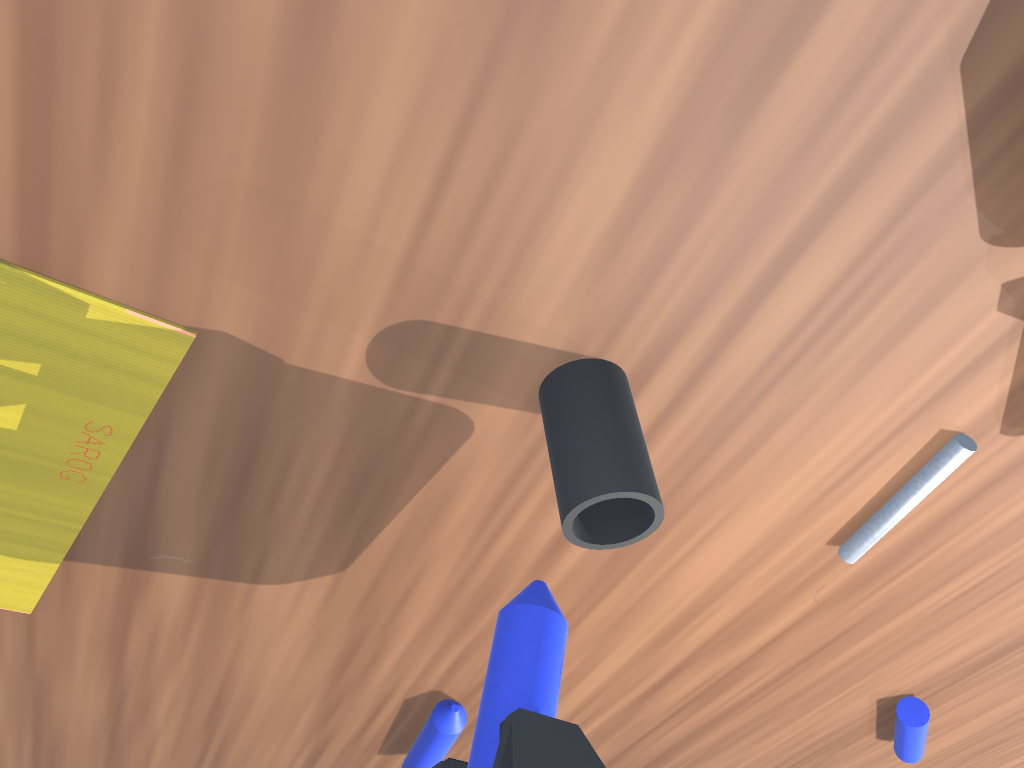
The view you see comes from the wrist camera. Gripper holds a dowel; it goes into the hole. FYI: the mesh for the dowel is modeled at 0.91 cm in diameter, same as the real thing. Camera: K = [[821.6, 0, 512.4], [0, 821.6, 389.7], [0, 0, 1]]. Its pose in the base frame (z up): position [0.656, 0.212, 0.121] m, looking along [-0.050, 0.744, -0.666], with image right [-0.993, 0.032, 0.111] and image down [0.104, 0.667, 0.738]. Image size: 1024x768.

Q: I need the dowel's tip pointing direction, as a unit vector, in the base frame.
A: [-0.28, 0.02, -0.96]
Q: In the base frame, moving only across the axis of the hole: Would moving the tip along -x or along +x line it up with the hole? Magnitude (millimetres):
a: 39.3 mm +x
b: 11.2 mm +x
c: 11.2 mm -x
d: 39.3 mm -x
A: c
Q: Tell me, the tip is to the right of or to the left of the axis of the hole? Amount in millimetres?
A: left, 11.4 mm
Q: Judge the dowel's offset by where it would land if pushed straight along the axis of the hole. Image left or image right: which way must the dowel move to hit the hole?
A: Image right
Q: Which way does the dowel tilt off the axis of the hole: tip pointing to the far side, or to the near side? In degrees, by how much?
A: far side, 2.9 deg
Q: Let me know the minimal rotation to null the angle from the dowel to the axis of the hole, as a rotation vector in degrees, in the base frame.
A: [-1, -16, 0]
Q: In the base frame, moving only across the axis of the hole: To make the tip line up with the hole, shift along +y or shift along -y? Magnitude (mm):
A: -y, 1.6 mm
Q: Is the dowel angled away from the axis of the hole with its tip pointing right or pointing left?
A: right
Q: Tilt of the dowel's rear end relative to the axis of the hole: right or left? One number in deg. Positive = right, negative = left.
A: -15.9
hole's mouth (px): [613, 522]
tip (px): [539, 583]
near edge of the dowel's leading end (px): [538, 580]
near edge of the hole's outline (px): [610, 498]
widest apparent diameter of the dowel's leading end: 15 px
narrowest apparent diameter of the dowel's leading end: 7 px
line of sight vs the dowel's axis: 60.9 deg
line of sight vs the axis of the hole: 58.4 deg
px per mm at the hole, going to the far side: 3.9
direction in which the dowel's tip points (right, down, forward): [0.17, -0.73, 0.67]
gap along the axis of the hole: 7.1 mm
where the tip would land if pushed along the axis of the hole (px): [532, 537]
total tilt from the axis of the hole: 16.2 deg
